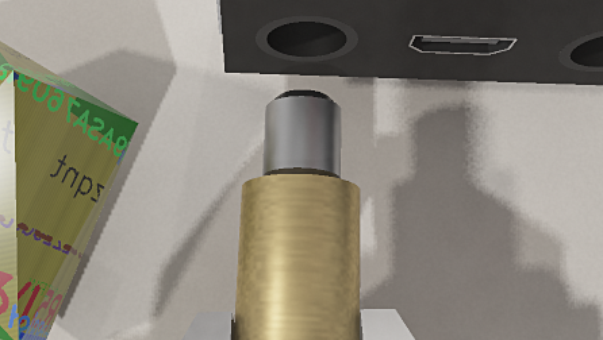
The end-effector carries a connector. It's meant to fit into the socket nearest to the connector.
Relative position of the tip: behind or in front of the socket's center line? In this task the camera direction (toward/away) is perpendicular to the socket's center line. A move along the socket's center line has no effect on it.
Behind
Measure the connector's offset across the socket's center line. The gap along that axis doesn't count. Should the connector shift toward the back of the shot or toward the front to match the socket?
Toward the front
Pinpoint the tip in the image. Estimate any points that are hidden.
(303, 99)
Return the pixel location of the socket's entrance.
(306, 39)
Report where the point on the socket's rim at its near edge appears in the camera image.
(306, 21)
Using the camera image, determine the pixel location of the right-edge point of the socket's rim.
(346, 40)
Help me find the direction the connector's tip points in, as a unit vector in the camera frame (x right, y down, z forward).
[0.04, -0.96, 0.29]
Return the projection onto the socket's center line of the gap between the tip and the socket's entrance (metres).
0.0076 m
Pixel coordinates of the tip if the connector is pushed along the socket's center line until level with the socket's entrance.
(304, 53)
